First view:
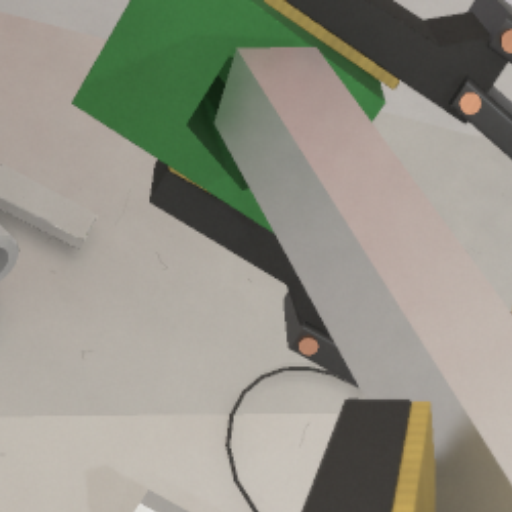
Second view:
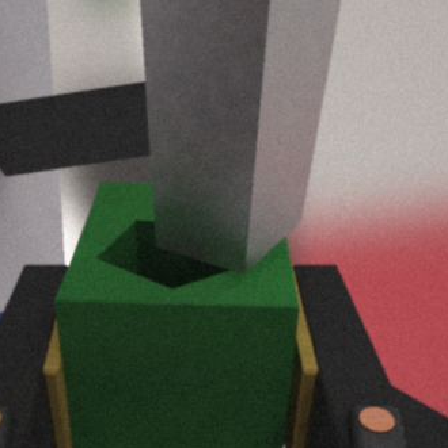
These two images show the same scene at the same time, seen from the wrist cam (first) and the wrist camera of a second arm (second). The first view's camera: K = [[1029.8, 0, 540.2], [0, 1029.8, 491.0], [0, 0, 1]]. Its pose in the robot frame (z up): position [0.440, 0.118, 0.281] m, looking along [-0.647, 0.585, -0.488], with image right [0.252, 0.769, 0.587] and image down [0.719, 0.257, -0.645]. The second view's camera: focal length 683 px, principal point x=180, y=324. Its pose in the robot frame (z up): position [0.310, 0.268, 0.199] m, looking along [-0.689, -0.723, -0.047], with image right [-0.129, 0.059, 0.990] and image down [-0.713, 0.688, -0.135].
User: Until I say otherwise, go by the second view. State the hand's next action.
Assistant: Swing the grasped insert's tail end 21° farther from the camera, pivoting on its tip. Roll it 15° clockwise, as seen from its tail end. Move the grasped insert 7.7 mm left. Then push it straight in.
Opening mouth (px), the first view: x=258, y=125
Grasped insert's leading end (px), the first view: x=276, y=100
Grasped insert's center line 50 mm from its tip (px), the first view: x=368, y=243
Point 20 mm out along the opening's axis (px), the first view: x=254, y=156
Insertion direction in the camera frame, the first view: [-0.19, -0.56, 0.80]
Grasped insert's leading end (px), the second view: x=223, y=216
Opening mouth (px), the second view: x=176, y=248
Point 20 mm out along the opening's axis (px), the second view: x=176, y=131
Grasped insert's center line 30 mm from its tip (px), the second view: x=231, y=50
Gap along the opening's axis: 5.9 mm
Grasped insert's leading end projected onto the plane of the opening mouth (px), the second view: x=222, y=248
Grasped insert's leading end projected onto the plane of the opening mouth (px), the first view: x=277, y=93
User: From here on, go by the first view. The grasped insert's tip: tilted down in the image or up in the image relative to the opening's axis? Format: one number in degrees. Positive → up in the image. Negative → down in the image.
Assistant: 13
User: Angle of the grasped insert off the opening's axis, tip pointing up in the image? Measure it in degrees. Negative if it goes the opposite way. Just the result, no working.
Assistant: 13
